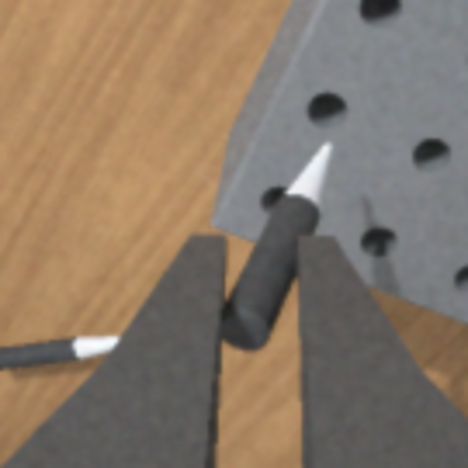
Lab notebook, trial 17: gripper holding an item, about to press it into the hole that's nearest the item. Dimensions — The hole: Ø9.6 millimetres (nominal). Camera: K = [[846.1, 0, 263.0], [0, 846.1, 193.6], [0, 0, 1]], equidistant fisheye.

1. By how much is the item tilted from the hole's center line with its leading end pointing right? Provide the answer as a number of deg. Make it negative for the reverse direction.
+12
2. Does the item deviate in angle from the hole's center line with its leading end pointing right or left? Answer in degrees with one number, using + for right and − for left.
+12
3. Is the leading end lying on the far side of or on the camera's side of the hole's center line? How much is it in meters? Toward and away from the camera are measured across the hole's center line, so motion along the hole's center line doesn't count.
Far side, 0.001 m
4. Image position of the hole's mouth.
(327, 110)
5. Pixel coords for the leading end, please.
(328, 146)
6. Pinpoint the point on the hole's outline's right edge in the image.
(347, 110)
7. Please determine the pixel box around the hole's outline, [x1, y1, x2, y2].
[307, 92, 347, 129]
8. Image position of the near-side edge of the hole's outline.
(327, 92)
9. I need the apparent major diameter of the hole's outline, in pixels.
41 px
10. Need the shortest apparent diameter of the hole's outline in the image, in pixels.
37 px
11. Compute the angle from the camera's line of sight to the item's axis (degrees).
30°
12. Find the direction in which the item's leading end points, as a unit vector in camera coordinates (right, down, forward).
[0.27, -0.50, 0.82]
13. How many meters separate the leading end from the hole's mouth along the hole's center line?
0.015 m
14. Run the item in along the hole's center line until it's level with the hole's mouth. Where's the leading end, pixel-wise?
(328, 115)
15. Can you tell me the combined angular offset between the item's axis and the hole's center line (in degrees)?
13°
